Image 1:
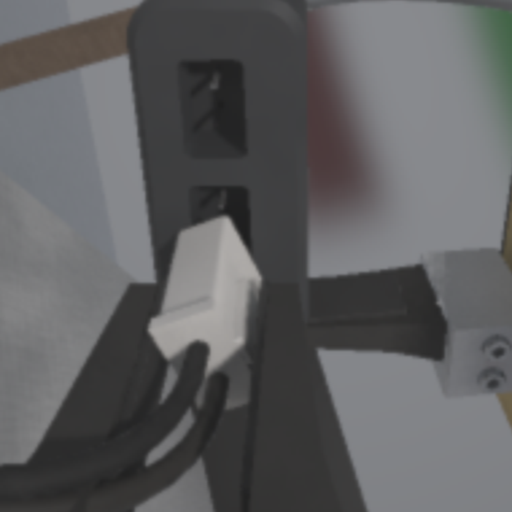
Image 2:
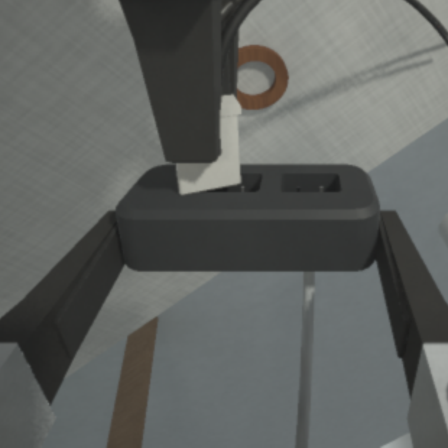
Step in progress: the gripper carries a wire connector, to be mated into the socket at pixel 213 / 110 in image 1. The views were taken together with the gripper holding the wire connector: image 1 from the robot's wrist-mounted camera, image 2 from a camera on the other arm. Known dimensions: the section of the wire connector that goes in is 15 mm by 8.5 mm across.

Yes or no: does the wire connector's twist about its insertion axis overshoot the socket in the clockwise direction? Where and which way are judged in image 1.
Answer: No
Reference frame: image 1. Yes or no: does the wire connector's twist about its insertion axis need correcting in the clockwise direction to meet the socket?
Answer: Yes
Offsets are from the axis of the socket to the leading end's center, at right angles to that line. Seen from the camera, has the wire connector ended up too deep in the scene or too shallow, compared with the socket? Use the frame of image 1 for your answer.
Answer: Too deep
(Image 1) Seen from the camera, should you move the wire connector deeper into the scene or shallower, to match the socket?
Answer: Shallower
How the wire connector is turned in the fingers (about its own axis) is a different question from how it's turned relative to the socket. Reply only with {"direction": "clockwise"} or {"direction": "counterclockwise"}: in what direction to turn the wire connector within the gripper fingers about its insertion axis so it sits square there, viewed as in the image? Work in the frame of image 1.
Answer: {"direction": "clockwise"}
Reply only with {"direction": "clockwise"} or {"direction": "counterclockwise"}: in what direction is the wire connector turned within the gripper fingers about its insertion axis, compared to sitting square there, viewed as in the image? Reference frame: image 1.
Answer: {"direction": "counterclockwise"}
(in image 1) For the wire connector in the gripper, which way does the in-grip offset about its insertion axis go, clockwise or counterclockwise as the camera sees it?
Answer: counterclockwise
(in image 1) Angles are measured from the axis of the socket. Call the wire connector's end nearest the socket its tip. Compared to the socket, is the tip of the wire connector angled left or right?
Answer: Left.
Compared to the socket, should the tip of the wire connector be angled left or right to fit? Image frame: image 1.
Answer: Right.
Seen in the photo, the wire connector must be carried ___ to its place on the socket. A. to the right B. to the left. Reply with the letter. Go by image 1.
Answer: B
